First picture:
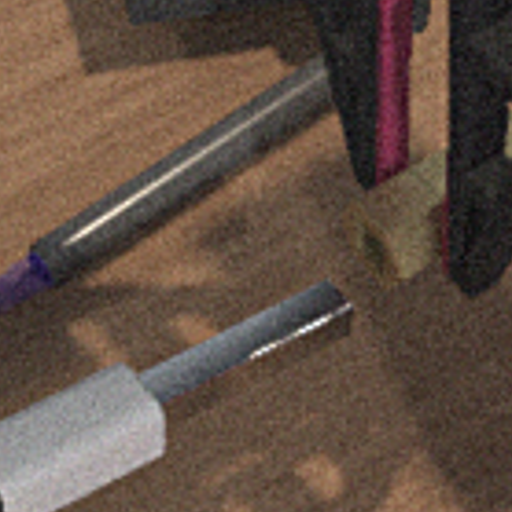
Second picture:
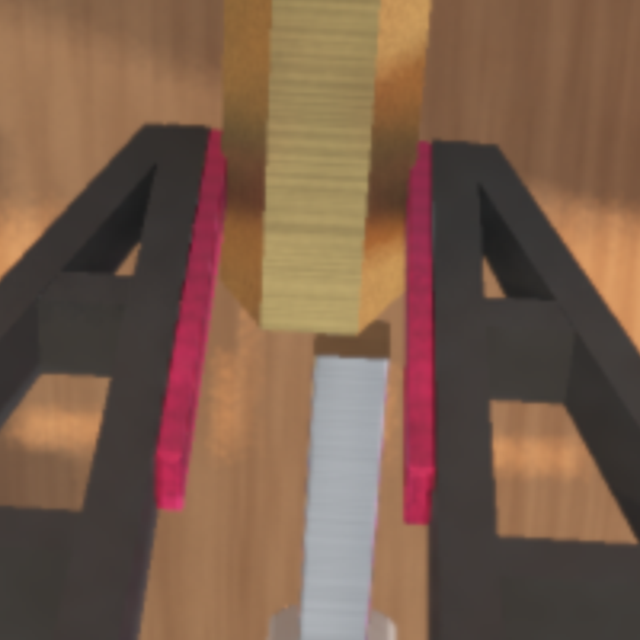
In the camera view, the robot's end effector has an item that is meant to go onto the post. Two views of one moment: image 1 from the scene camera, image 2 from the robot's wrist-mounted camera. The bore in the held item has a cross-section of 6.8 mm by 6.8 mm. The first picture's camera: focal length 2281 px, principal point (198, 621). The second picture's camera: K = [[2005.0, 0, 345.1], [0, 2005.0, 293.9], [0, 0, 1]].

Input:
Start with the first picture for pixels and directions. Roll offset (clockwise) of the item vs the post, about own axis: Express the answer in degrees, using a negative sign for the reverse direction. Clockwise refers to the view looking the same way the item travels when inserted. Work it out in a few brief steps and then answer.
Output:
Across its leading end, its midline runs from (340, 215) to (399, 277)
Matched to the post, that would run from (340, 215) to (399, 277)
So it's rolled about 0°
Final answer: 0
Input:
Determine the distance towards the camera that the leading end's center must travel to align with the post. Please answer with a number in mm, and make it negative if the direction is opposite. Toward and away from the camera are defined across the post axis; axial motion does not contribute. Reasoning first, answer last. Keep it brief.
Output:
The first picture: leading end at (369, 246), post at (339, 306)
The second picture: leading end at (312, 286), post at (352, 338)
Let g be the gap along the axis, d the offset away from the first picture's camera, and s the offset downward in the first picture
s ≈ -5.6 mm
In the first picture it looks 7.6 mm out along the axis: 0.91 g - 0.42 d = 7.6
In the second picture it looks 3.9 mm out along the axis: 0.85 g + 0.43 d + 0.3 s = 3.9
Solving: g = 7.5 mm, d = -1.8 mm
Final answer: -1.8
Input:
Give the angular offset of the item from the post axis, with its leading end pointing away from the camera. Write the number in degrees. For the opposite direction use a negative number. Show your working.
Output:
Leading end at (369, 246)
10 mm back along its center line: (427, 213)
If it were straight, that would be at (426, 217)
The difference has a component of 2.4 px closer to the camera
At about 3.31 px/mm, that's 2.4 / 3.31 = 0.7 mm
Its back end leans asin(0.7 / 10) = 4° that way, so its leading end points farther from the camera
Final answer: 4
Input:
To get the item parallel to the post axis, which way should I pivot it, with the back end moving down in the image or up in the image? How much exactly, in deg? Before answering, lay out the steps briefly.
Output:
Leading end at (369, 246)
10 mm back along its center line: (427, 213)
If it were straight, that would be at (426, 217)
The difference has a component of 3.6 px up in the image
At about 7.05 px/mm, that's 3.6 / 7.05 = 0.5 mm
Its back end leans asin(0.5 / 10) = 3° that way, so its leading end points down in the image
Final answer: 3° down
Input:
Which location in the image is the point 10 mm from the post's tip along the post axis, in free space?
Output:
(396, 277)
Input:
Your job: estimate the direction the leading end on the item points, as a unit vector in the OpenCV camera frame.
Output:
[-0.83, 0.51, -0.23]
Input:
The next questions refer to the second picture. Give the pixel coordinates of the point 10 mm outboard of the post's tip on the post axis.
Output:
(359, 233)
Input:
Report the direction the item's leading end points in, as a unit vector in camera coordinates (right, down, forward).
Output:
[-0.05, 0.82, 0.57]
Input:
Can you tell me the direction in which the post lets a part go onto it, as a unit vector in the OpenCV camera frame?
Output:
[-0.06, 0.86, 0.50]
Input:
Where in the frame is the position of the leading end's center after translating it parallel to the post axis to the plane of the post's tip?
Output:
(307, 365)
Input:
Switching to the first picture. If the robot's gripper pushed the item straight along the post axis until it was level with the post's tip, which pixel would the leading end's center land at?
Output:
(326, 268)
